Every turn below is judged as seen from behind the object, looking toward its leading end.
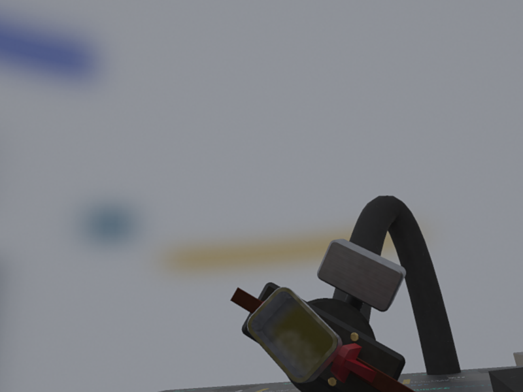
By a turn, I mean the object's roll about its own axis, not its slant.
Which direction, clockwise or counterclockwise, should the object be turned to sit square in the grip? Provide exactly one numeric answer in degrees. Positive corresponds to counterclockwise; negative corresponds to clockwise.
-15
